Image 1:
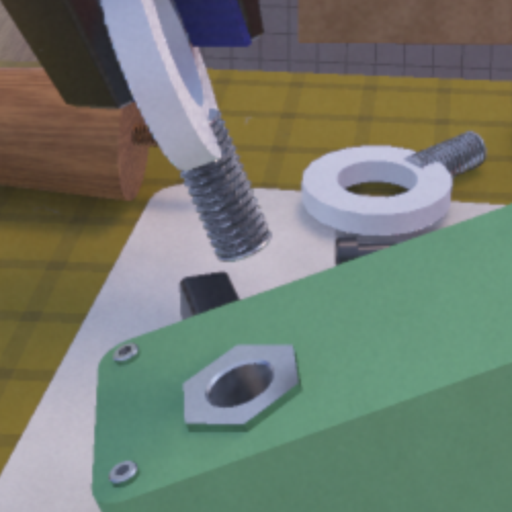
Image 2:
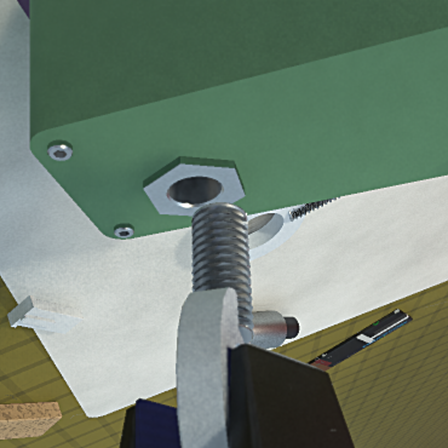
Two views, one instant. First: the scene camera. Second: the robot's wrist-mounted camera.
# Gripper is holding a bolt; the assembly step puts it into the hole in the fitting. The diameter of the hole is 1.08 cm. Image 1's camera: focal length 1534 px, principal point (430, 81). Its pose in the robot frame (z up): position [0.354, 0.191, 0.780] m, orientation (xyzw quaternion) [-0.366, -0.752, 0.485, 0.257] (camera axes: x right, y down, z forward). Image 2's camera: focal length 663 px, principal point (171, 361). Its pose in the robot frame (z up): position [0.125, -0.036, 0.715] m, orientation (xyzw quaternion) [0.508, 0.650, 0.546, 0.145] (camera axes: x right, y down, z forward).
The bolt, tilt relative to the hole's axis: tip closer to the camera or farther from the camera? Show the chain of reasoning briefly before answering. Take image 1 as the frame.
If it were straight, the bolt would be seen about 61° from end-on
It's seen about 69° from end-on
Its rear end leans 69 - 61 = 8° farther from the camera, so its tip points closer to the camera
=> Closer

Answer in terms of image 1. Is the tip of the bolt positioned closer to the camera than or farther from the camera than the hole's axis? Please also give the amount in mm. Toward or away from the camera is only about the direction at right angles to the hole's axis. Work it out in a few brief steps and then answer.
Image 1: tip at (245, 247), hole at (239, 383)
Image 2: tip at (219, 218), hole at (195, 192)
Let g be the gap along the axis, d the offset away from image 1's camera, and s the offset to the right in image 1
s ≈ 9.2 mm
In image 1 it looks 19.4 mm out along the axis: 0.84 g + 0.55 d - 0.01 s = 19.4
In image 2 it looks 4.7 mm out along the axis: 0.86 g - 0.48 d - 0.19 s = 4.7
Solving: g = 14.7 mm, d = 13.0 mm
=> Farther, 13.0 mm

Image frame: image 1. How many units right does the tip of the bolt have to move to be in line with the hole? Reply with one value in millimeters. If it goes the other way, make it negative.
-9.2

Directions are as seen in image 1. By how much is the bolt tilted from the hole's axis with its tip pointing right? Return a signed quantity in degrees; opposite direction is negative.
0

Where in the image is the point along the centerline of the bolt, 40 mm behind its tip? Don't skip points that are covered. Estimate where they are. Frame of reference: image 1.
(149, 26)

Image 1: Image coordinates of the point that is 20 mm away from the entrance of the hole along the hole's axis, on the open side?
(195, 282)

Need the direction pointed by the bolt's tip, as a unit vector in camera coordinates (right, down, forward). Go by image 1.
[0.33, 0.89, 0.31]

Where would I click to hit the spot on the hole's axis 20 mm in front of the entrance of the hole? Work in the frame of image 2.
(202, 282)

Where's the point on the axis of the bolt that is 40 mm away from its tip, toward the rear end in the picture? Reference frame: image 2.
(226, 439)

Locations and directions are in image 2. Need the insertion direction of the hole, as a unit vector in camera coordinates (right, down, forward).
[-0.06, -0.95, 0.29]

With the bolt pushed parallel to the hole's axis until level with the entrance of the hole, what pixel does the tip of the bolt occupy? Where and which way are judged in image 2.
(212, 144)

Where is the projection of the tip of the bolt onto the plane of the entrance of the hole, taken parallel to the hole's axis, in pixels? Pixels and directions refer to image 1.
(275, 319)
